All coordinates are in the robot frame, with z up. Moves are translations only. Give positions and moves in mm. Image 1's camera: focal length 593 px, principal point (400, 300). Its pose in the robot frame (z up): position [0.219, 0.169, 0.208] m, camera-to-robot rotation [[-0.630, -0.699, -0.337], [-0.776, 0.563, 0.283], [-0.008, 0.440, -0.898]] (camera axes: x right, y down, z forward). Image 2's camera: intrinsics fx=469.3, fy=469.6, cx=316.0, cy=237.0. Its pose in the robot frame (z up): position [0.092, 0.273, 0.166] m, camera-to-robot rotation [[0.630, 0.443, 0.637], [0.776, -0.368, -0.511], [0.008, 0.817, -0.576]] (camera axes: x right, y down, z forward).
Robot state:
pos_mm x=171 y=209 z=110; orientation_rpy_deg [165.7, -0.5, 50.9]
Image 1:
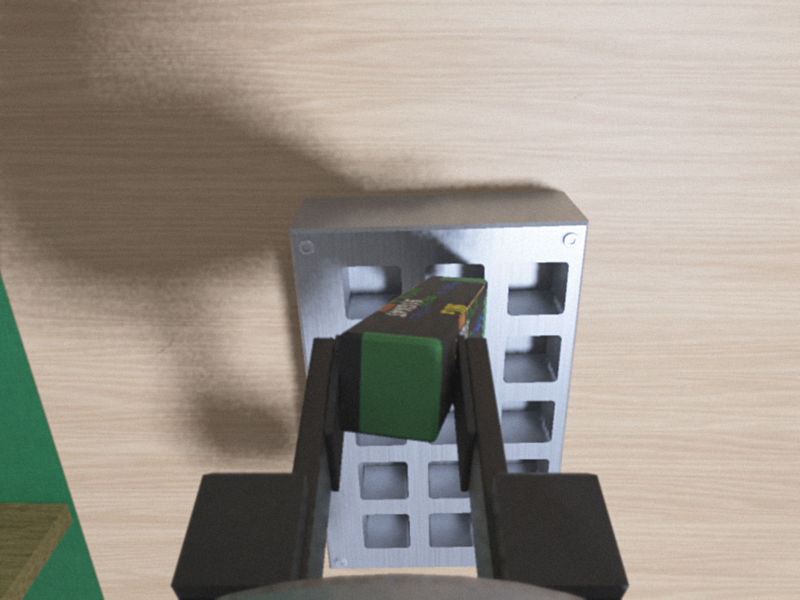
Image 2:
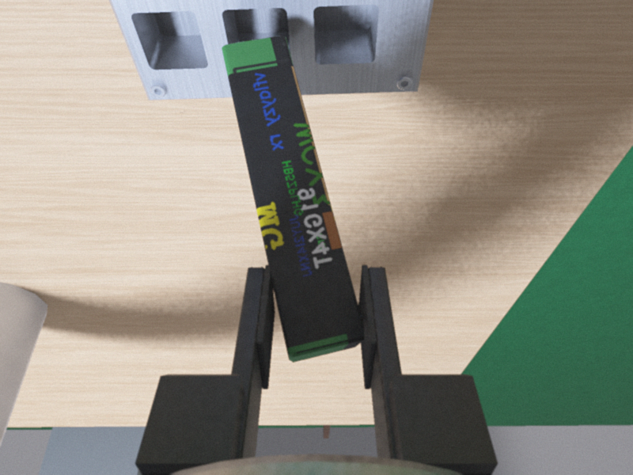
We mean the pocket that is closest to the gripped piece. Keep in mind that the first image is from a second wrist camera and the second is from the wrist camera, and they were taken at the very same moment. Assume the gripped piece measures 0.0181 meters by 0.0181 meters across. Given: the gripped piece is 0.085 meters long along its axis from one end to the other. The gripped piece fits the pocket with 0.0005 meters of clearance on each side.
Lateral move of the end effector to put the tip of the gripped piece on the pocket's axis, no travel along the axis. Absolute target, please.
x=171 y=209 z=110
